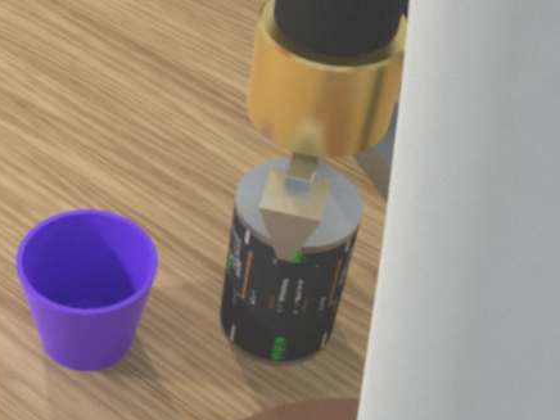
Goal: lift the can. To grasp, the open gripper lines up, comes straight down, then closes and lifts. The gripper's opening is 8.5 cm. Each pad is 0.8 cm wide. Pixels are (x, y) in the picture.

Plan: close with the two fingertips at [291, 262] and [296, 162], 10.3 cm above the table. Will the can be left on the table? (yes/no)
no
